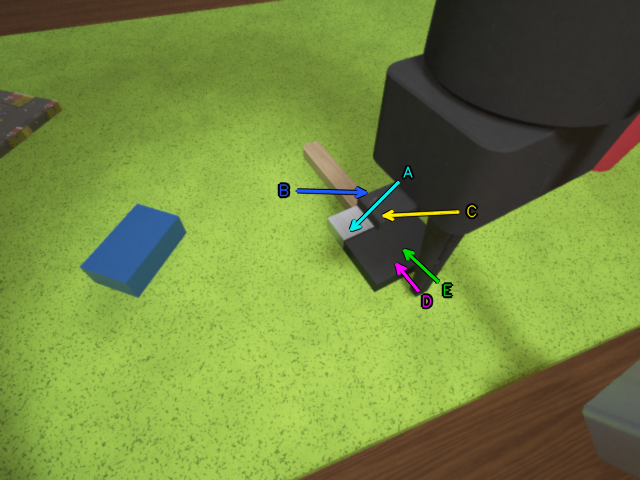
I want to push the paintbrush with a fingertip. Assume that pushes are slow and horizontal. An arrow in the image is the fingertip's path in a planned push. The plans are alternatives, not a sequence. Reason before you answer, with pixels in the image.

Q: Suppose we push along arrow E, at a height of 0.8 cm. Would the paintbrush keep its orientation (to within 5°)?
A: Center of mass: [366, 215]
Path: [437, 281] to [404, 250]
Looking along the push, its line passes 0.1 cm left of the center of mass.
That leaves almost no lever to turn it.
Answer: Yes

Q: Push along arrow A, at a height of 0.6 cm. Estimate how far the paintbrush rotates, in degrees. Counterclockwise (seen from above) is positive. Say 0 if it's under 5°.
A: Center of mass: [366, 215]
Path: [398, 182] to [351, 229]
Looking along the push, its line passes 0.1 cm right of the center of mass.
The fingertip meets that side 69° from head-on, so it slides along it, and the force ends up right of the center of mass.
That turns it counterclockwise.
Answer: 13
